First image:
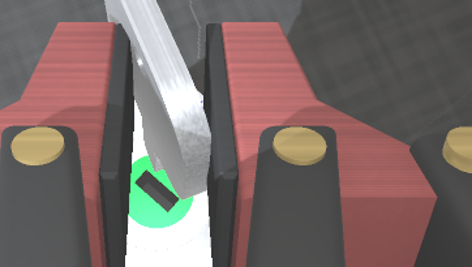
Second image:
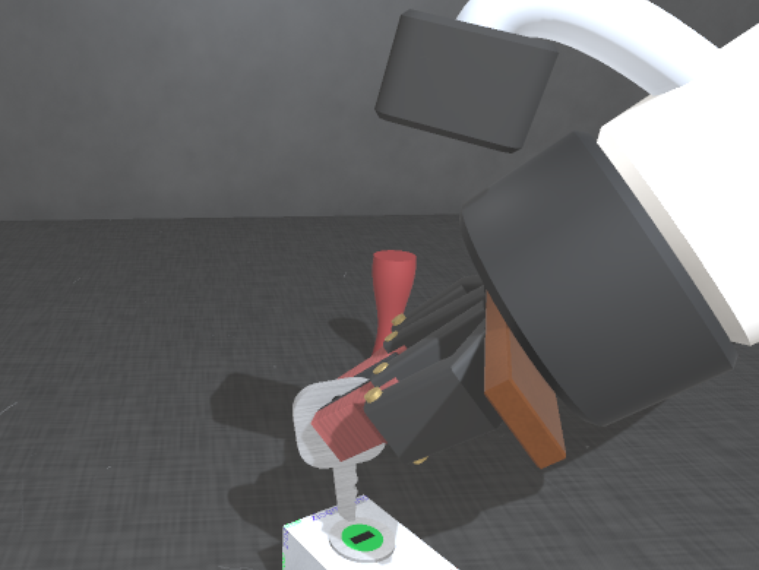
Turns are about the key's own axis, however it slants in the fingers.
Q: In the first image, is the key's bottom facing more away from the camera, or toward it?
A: Away

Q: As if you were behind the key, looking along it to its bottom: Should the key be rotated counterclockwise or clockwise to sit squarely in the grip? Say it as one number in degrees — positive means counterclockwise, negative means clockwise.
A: -22
